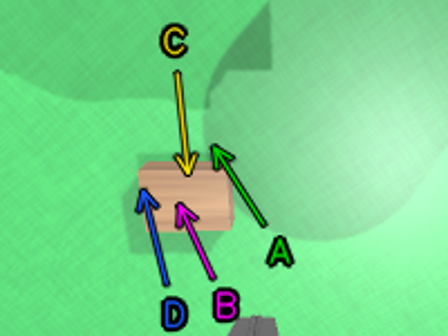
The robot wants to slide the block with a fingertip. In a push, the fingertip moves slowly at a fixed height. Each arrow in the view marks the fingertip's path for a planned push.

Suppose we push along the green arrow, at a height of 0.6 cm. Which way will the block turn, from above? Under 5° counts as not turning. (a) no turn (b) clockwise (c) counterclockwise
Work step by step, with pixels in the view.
The push goes from (263, 224) to (214, 148).
In the view, it goes mostly up.
The center of mass is at (188, 196).
The push's line passes right of the center of mass.
Pushing up, right of the center of mass, turns it counterclockwise.
Answer: c
